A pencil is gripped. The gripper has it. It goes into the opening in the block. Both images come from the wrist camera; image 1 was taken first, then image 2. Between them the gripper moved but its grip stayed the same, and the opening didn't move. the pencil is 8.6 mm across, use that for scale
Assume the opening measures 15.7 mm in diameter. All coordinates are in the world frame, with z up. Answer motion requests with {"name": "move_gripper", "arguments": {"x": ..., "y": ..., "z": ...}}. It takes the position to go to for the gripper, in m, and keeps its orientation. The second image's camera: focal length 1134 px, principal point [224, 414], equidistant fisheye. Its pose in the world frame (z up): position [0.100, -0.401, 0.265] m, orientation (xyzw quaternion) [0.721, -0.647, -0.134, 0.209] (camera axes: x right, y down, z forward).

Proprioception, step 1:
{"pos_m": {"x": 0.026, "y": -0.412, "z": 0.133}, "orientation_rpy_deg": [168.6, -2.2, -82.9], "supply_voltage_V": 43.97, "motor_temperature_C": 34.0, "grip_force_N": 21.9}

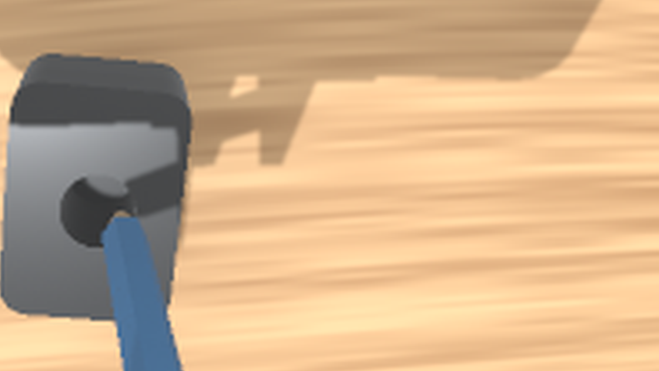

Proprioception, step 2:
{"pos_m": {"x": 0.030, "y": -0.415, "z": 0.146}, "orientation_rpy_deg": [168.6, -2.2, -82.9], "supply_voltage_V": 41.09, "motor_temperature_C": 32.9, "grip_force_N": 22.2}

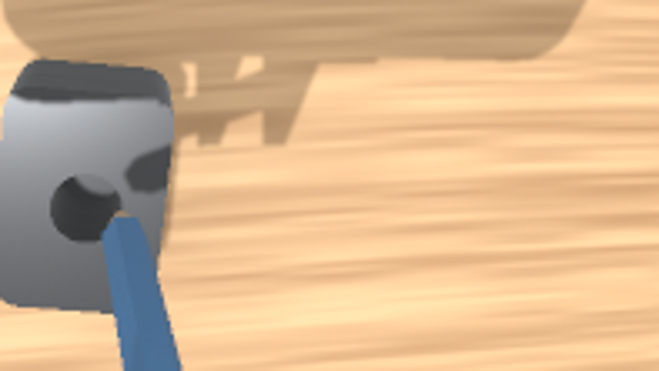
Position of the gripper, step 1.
{"x": 0.026, "y": -0.412, "z": 0.133}

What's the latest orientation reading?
[168.6, -2.2, -82.9]

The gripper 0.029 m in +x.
{"name": "move_gripper", "arguments": {"x": 0.059, "y": -0.415, "z": 0.146}}
